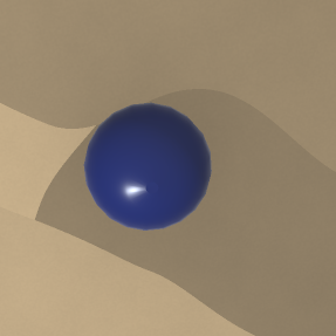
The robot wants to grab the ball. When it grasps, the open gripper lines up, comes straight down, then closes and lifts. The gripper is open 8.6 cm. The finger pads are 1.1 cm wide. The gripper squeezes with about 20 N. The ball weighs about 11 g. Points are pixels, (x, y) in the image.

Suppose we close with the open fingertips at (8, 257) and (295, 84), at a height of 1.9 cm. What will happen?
It's held firmly, and lifts cleanly.
